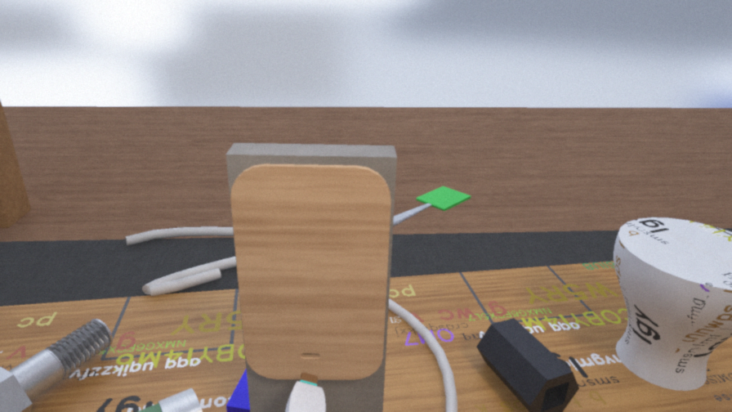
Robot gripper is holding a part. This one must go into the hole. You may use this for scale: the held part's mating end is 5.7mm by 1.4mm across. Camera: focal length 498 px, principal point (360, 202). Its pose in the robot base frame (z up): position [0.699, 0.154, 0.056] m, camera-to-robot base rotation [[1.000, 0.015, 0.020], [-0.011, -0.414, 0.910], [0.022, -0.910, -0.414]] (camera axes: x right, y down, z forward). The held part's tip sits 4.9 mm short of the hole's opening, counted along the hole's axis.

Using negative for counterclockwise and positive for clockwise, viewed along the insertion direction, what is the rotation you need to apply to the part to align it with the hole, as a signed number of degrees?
-20°
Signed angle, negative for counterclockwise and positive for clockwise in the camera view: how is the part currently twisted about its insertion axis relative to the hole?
20°
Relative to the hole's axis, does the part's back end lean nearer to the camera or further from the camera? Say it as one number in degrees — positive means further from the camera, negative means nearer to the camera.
5
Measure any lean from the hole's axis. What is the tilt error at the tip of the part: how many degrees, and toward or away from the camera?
5° toward the camera
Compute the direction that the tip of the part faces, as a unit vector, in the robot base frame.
[0.01, 1.00, 0.08]
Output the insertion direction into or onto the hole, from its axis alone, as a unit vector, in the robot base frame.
[0.00, 1.00, 0.00]
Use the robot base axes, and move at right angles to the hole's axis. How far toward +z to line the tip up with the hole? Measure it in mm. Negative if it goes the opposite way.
3.8
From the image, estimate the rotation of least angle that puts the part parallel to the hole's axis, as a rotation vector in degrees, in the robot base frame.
[-4, 0, 0]
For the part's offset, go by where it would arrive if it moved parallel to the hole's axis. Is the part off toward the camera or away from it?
away
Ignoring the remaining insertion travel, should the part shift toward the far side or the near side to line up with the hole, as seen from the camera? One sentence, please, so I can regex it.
It should shift toward the near side.
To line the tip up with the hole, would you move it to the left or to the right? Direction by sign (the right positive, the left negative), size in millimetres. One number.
-0.4
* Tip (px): (309, 375)
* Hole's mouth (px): (310, 356)
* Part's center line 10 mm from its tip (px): (306, 400)
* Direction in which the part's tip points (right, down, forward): [0.00, -0.48, 0.88]
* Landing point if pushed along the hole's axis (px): (310, 364)
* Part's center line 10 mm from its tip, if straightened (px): (306, 398)
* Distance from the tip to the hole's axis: 3.8 mm
